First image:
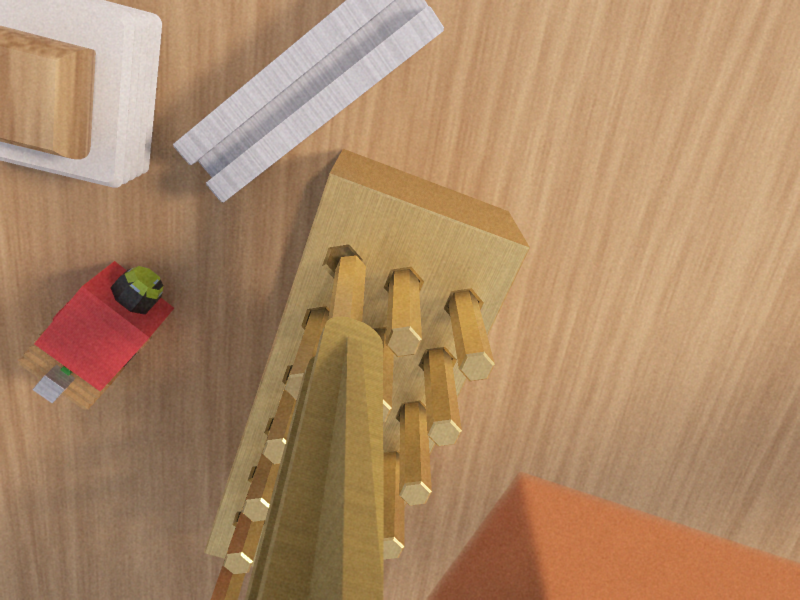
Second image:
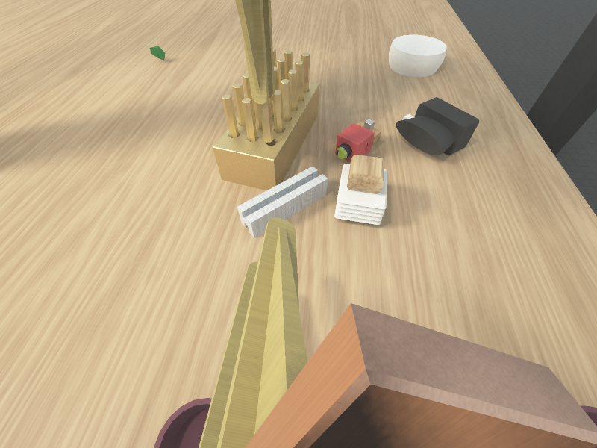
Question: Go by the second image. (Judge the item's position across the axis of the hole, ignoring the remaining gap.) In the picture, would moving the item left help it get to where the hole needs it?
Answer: No

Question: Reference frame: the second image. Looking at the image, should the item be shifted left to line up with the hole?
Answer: No

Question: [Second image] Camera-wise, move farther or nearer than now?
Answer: Nearer

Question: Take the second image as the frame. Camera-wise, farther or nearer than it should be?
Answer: Farther

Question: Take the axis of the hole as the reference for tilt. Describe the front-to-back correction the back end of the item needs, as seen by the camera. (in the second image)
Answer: Leaning toward the camera
